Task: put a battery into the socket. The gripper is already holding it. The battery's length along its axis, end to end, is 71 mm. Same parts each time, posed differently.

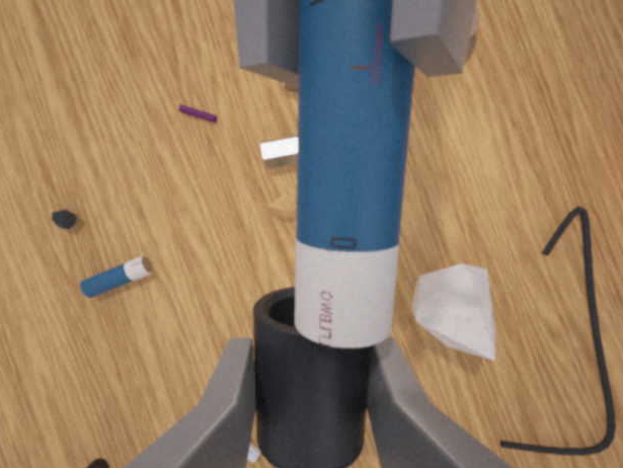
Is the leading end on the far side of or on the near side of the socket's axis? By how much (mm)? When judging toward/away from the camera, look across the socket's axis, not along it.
Near side, 17.1 mm

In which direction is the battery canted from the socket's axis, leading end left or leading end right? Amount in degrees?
Left, 1°

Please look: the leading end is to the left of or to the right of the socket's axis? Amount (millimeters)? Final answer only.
Right, 7.4 mm

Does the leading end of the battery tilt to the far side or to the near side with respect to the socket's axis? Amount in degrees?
Far side, 1°
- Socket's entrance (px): (312, 305)
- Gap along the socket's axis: 3.3 mm

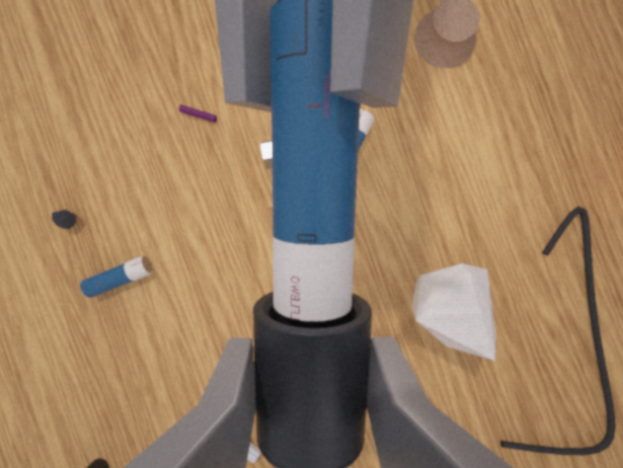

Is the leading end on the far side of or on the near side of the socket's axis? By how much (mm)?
0.0 mm

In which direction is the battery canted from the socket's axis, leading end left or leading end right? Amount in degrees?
0°

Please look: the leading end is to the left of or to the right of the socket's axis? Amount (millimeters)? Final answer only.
0.0 mm

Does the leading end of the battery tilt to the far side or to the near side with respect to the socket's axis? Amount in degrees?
0°
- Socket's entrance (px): (312, 305)
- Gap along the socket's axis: 0.2 mm

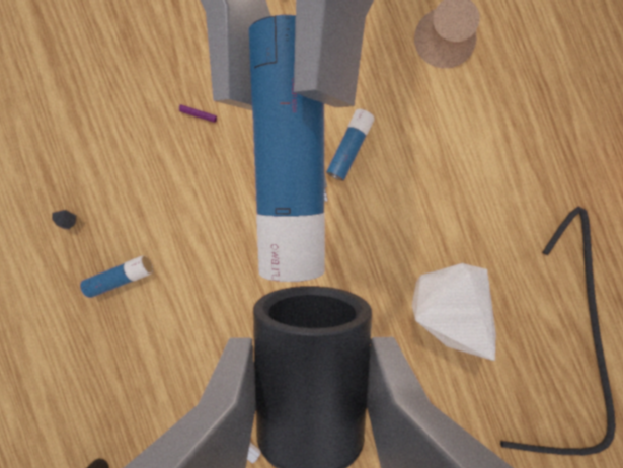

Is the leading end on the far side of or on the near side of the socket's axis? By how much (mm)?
Far side, 18.5 mm

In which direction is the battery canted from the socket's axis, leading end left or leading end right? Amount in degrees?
Right, 1°

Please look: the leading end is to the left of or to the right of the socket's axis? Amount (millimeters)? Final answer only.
Left, 6.1 mm

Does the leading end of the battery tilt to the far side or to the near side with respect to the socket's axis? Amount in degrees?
Near side, 2°
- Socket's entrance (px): (312, 305)
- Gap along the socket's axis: 3.3 mm

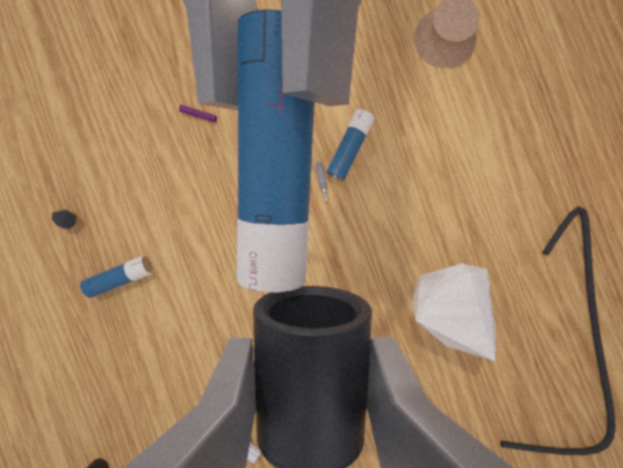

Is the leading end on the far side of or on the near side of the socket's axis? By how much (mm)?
Far side, 14.1 mm

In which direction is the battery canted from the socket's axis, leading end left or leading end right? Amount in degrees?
Left, 2°

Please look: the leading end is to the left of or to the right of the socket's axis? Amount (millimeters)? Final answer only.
Left, 11.7 mm

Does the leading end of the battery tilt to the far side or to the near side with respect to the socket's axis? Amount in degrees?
0°
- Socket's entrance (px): (312, 305)
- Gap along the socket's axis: 2.2 mm

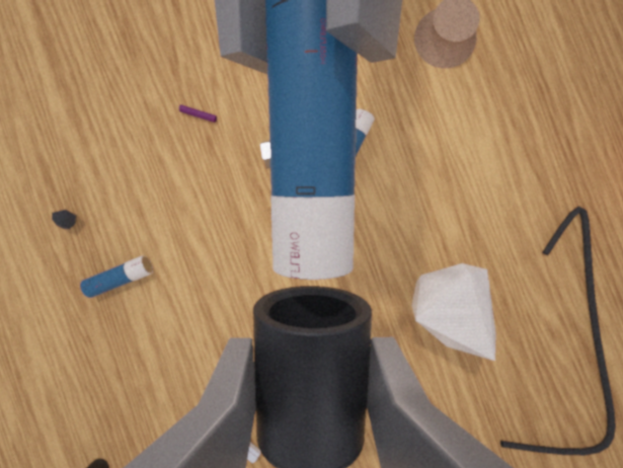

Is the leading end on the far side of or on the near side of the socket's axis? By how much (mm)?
Near side, 0.1 mm

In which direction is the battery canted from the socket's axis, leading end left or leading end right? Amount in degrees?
Right, 1°

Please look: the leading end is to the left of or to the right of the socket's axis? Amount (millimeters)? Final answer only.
0.0 mm

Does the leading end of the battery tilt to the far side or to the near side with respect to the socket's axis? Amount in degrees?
Near side, 2°
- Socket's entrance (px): (312, 305)
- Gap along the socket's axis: 10.5 mm

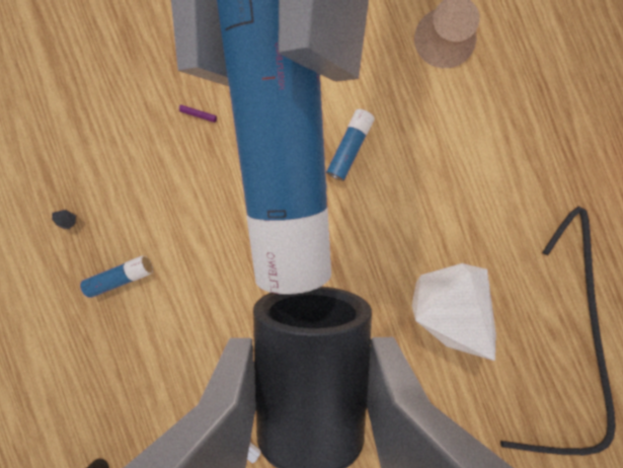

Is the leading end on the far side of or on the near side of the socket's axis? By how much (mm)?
Far side, 4.0 mm

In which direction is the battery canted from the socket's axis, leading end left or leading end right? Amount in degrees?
Right, 5°

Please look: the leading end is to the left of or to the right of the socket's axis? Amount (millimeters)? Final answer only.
Left, 5.2 mm

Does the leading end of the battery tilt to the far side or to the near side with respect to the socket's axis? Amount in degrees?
Far side, 6°
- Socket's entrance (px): (312, 305)
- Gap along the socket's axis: 6.8 mm

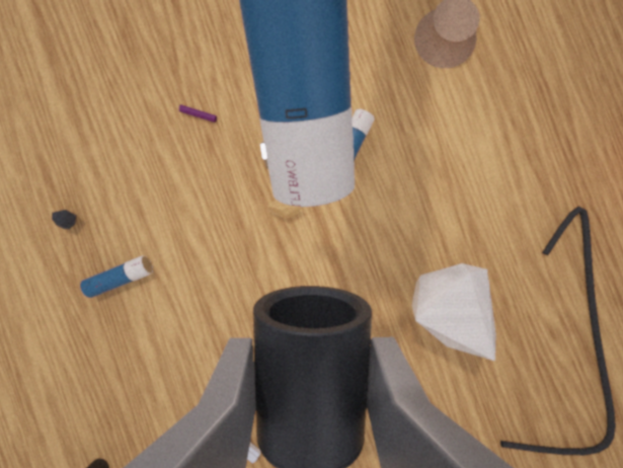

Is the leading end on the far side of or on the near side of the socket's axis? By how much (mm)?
Far side, 2.7 mm

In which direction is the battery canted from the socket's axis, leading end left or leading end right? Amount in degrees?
Right, 7°

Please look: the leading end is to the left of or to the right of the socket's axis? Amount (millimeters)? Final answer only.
Left, 0.1 mm

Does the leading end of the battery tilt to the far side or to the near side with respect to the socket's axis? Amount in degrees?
Far side, 19°
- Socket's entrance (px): (312, 305)
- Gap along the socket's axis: 31.1 mm

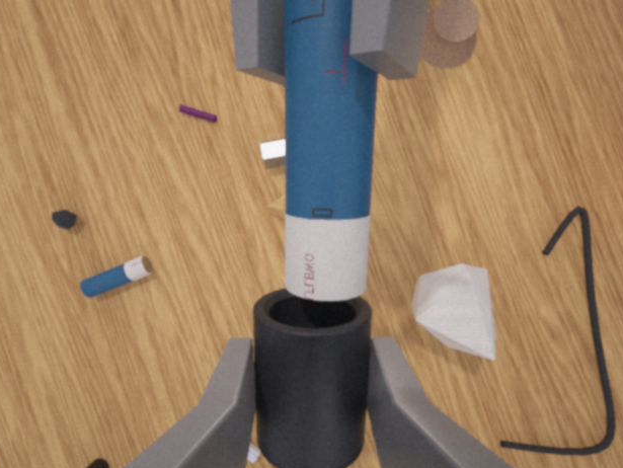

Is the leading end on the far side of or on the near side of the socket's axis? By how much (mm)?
Near side, 1.8 mm

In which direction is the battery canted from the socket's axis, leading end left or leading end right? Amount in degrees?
0°

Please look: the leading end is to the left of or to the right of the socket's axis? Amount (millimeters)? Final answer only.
Right, 3.4 mm

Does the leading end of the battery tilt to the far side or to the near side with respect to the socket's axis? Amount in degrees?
0°
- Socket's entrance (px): (312, 305)
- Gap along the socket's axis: 6.3 mm
